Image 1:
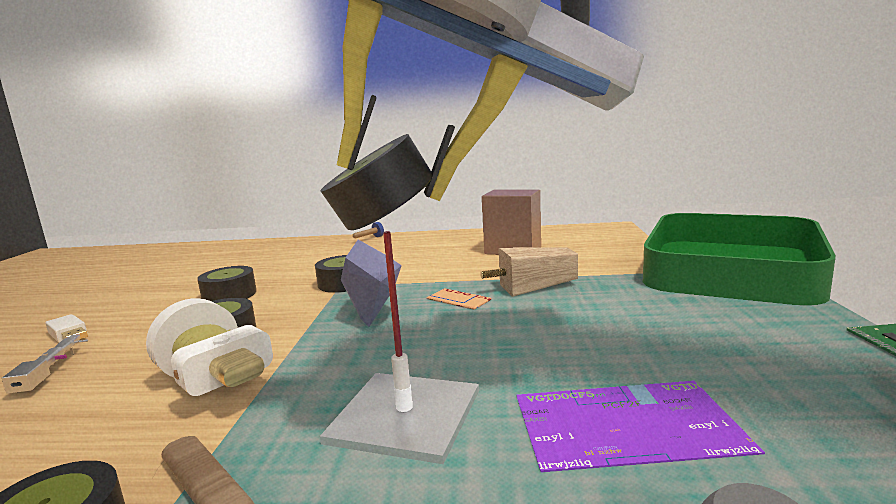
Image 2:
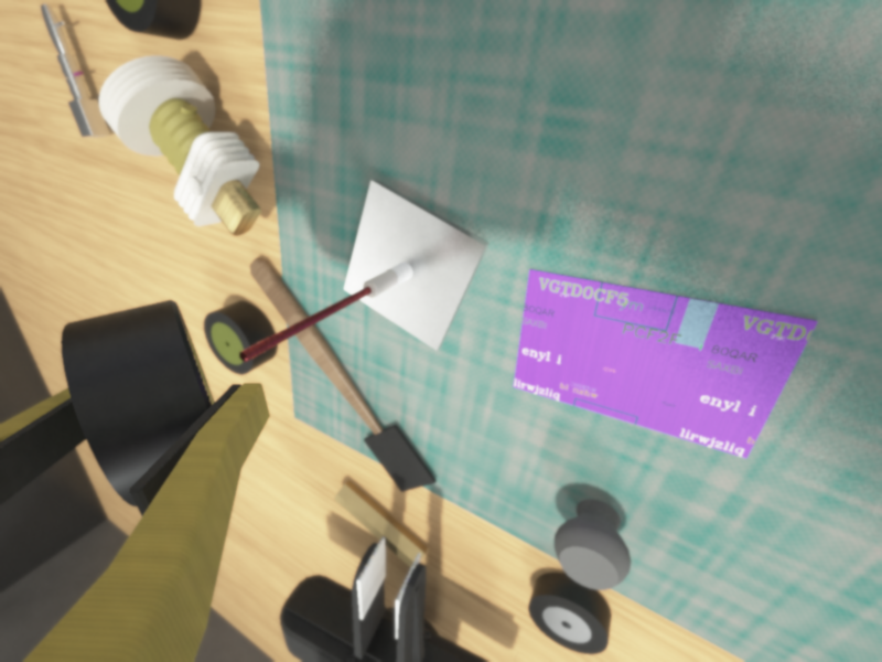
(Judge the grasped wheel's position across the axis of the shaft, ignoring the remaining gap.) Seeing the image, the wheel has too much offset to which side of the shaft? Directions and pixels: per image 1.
The right
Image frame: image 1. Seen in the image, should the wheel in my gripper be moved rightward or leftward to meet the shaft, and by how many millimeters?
Leftward, 2.7 mm
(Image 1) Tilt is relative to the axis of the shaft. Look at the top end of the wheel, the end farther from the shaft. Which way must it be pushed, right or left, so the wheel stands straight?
Right
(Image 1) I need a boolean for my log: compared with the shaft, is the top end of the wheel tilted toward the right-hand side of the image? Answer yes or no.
no
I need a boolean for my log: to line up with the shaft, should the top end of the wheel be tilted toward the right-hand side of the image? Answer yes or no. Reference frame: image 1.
yes
